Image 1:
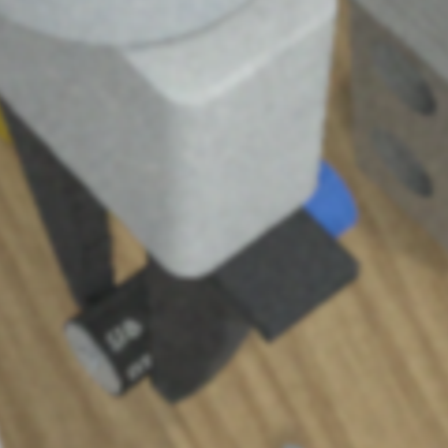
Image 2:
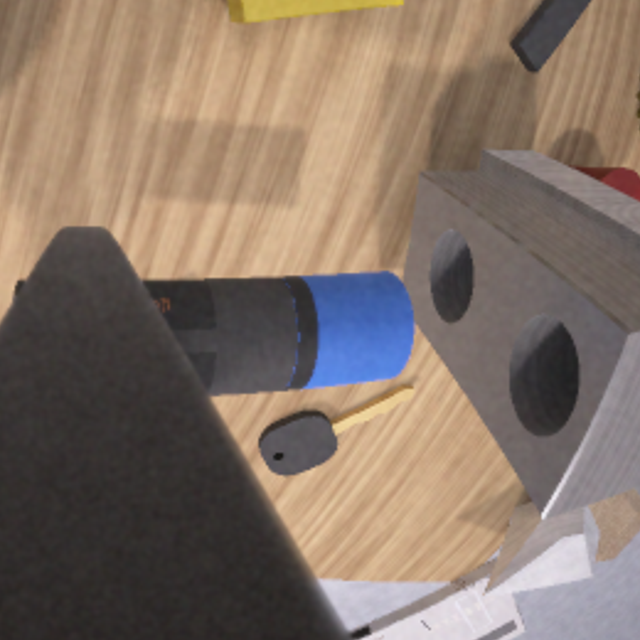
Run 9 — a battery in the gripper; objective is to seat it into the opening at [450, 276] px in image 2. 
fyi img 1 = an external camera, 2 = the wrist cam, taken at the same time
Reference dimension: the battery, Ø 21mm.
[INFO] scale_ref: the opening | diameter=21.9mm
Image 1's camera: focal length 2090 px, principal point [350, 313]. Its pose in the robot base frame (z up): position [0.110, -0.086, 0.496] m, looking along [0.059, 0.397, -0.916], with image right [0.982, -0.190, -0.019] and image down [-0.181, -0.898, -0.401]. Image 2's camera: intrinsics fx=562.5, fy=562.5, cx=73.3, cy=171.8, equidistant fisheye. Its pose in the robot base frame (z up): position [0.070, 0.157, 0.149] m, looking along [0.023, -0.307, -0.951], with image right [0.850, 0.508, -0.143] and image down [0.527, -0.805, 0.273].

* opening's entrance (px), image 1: [401, 162]
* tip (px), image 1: [327, 189]
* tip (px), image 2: [387, 325]
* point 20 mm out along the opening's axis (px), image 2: [375, 280]
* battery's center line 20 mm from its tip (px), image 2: [294, 332]
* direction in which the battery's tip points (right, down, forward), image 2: [1.00, 0.00, -0.02]
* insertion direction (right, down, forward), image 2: [0.99, 0.00, -0.15]
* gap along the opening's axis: 24.5 mm
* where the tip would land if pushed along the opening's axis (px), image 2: [488, 316]
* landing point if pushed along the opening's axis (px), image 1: [402, 124]

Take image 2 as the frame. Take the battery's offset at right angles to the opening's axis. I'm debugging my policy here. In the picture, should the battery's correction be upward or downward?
Upward

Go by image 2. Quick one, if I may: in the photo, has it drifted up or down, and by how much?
Down, 9.4 mm

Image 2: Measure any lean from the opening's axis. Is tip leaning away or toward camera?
away

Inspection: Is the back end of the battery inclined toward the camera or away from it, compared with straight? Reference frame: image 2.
The back end is inclined 7° toward the camera.

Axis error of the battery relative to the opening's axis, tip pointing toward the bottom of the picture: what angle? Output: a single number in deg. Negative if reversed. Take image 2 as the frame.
-2

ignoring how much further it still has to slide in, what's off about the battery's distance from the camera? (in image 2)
it's too close

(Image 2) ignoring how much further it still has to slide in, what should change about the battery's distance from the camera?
make it farther

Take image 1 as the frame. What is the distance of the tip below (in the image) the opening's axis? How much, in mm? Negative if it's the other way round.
-6.9

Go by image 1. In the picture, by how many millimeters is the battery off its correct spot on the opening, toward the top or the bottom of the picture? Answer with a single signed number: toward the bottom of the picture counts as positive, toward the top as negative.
-6.9 mm
